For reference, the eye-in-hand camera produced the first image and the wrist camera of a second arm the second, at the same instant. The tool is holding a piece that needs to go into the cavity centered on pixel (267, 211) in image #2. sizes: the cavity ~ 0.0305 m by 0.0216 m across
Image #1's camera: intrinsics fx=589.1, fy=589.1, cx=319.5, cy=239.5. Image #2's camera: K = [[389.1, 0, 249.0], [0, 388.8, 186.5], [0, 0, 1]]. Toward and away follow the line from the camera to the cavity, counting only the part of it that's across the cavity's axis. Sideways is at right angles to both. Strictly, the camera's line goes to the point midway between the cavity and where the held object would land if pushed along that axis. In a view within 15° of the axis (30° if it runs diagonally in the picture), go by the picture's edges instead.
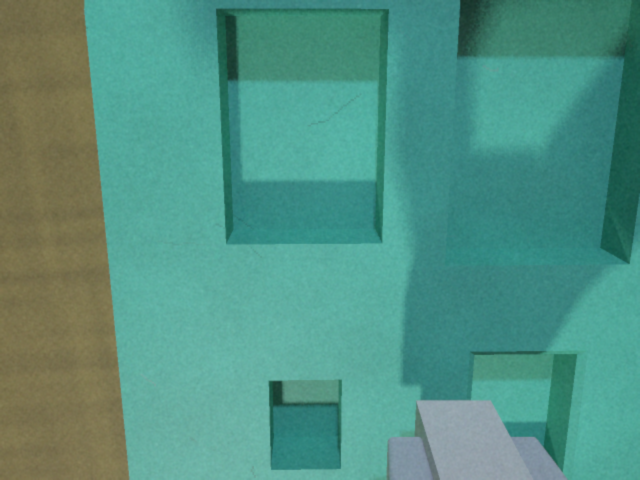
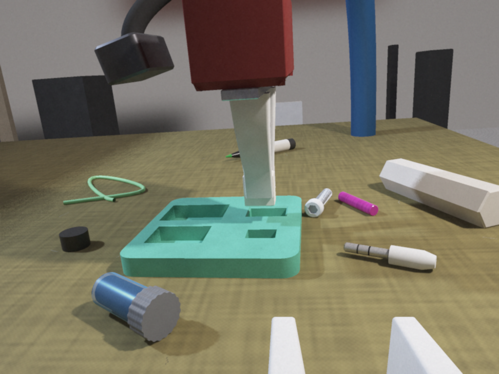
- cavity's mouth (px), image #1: (521,423)
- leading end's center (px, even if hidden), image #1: (448,451)
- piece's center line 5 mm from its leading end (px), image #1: (454,467)
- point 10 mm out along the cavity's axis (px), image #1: (539,451)
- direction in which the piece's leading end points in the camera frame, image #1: [0.00, -0.26, 0.97]
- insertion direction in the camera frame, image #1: [-0.02, -0.26, 0.97]
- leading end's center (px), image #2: (260,203)
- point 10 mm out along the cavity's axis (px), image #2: (266,199)
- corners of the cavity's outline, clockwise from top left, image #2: (250,206), (286,206), (285,215), (247,216)
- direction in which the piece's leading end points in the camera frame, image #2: [0.07, 0.95, 0.31]
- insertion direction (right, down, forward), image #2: [0.07, 0.96, 0.29]
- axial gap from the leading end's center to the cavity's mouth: 13.2 mm
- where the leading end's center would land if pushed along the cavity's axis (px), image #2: (261,219)
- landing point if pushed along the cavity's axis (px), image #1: (434,413)

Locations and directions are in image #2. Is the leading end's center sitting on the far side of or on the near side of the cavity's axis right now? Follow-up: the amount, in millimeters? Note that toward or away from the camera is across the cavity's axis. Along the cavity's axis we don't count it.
near side, 18.4 mm

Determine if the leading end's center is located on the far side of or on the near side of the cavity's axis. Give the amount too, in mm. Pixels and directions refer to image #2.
near side, 18.4 mm

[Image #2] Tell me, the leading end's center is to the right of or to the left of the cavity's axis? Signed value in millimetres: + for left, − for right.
+4.9

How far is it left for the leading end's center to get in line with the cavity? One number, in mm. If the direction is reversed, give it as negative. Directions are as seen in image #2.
-4.9
